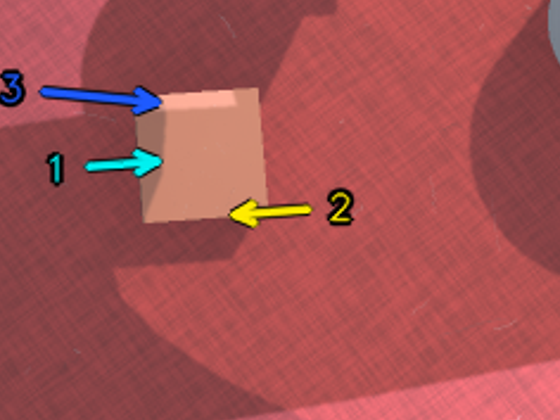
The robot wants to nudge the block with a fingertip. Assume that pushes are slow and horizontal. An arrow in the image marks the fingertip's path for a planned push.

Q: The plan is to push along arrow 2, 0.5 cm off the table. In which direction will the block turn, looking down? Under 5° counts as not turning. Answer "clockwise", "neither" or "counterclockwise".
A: clockwise
